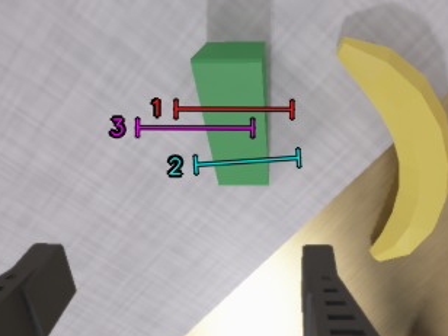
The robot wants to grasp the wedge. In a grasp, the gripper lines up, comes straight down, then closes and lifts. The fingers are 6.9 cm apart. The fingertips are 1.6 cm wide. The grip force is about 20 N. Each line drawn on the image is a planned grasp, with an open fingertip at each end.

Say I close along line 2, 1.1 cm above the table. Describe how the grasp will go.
It's held firmly, and lifts cleanly.
